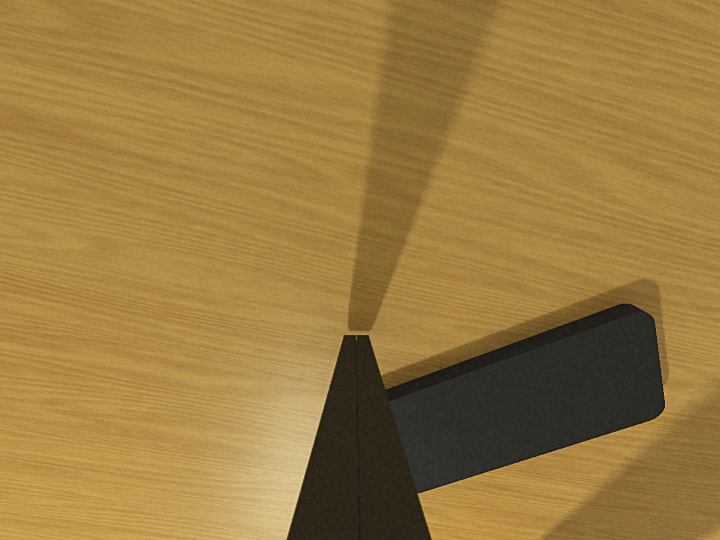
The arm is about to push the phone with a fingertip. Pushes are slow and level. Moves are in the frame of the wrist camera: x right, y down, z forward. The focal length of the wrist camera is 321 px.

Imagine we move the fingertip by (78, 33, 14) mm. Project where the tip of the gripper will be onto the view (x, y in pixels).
(504, 397)

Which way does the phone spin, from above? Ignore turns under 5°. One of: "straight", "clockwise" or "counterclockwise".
straight
